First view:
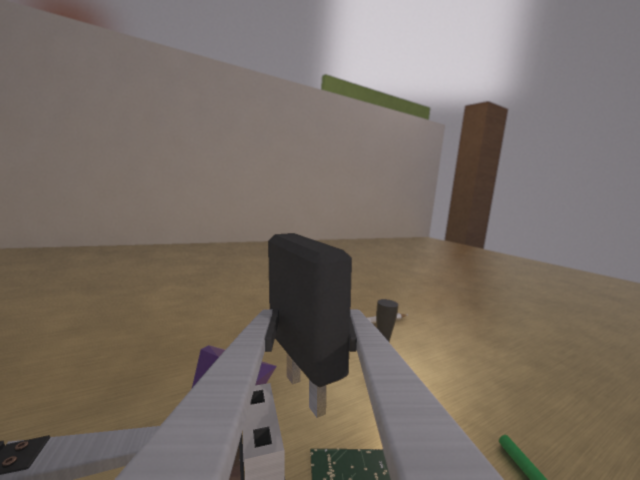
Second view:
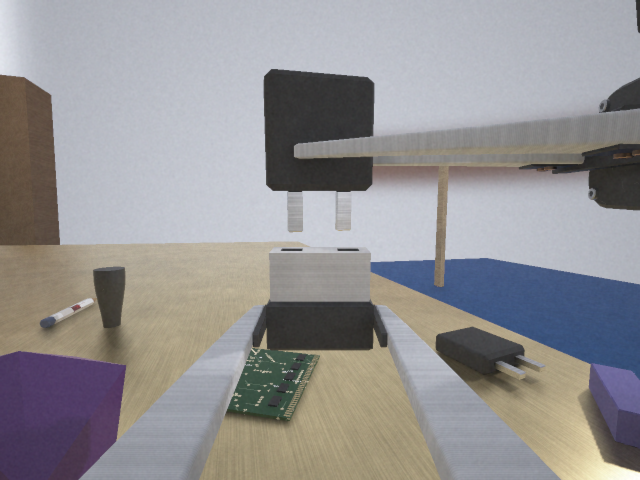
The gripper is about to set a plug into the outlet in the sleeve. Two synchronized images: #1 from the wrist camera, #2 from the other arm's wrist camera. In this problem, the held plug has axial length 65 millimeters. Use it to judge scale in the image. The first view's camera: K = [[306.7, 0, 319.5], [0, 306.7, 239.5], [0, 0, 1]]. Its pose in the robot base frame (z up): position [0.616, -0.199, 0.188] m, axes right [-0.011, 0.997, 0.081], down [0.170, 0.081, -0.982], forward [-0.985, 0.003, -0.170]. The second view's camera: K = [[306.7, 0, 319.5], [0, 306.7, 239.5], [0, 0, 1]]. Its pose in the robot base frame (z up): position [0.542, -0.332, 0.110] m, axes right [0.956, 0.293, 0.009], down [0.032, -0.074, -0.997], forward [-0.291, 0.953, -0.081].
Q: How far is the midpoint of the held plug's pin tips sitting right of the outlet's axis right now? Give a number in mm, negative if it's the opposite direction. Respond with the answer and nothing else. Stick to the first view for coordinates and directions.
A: 18

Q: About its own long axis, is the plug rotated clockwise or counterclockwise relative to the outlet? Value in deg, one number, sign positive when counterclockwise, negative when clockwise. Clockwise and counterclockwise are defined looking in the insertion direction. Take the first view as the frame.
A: 13

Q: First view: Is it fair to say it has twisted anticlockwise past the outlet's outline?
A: Yes

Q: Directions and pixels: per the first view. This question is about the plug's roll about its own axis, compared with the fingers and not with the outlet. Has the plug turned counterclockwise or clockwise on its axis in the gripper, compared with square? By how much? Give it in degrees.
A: Counterclockwise, 28°

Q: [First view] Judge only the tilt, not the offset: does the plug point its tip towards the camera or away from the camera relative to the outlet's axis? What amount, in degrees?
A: 0°

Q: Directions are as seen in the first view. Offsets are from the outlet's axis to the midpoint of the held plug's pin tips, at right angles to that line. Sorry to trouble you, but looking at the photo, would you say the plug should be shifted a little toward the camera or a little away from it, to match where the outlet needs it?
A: toward

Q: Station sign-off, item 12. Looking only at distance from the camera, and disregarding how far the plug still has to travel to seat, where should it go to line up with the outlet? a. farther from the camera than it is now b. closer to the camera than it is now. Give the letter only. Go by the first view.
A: b
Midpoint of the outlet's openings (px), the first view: [259, 415]
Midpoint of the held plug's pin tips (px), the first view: [304, 394]
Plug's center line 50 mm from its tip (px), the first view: [304, 278]
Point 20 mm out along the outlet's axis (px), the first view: [258, 369]
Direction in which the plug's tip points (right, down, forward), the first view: [-0.01, 0.98, 0.18]
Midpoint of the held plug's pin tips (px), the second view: [319, 231]
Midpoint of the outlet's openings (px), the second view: [319, 249]
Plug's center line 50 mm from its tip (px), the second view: [319, 114]
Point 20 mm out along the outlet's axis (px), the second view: [319, 198]
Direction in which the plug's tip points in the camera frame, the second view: [0.00, 0.99, 0.15]
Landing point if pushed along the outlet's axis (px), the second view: [319, 242]
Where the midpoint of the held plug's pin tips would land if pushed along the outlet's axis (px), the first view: [304, 405]
